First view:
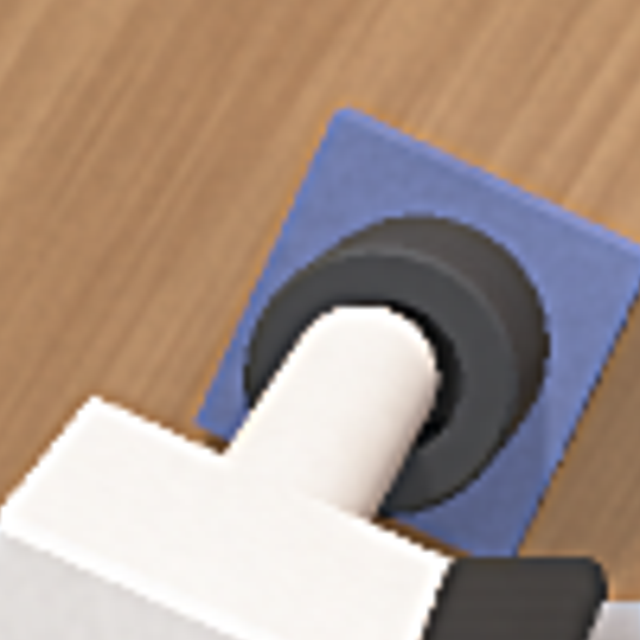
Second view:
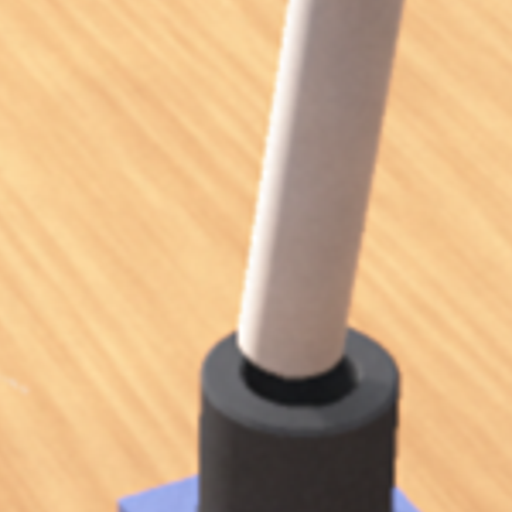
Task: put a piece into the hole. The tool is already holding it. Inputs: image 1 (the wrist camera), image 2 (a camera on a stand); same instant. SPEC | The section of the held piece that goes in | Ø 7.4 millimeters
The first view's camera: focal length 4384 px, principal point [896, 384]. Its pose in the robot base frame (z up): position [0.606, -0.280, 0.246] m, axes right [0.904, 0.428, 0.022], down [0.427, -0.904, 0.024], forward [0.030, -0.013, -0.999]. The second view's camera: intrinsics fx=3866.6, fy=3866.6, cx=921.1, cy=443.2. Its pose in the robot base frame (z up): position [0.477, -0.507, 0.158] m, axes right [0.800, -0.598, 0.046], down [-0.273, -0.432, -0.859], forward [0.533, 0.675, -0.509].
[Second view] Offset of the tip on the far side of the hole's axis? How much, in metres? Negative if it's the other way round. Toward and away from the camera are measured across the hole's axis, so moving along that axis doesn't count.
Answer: 0.0002
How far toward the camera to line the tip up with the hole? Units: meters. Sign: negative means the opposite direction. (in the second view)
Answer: 0.0002
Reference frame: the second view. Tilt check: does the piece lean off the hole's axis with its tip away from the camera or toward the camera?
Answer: Away
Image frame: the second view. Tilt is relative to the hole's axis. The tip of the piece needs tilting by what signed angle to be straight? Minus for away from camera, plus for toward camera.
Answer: +4.1°
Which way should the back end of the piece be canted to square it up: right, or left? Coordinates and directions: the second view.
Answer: It should be canted left.
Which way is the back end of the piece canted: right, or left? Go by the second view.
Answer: It's canted right.
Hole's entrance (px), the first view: [379, 383]
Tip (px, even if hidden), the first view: [367, 370]
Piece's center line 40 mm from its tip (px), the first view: [220, 620]
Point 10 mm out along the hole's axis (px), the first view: [348, 412]
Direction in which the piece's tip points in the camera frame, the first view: [0.04, -0.26, 0.96]
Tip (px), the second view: [289, 352]
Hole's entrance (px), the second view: [301, 371]
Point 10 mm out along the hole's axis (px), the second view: [305, 255]
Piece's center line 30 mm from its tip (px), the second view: [346, 7]
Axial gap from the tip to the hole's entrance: 0.0015 m
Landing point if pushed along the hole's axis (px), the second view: [288, 369]
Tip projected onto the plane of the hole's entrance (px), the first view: [372, 366]
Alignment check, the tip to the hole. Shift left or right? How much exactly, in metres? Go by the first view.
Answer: Right, 0.0003 m
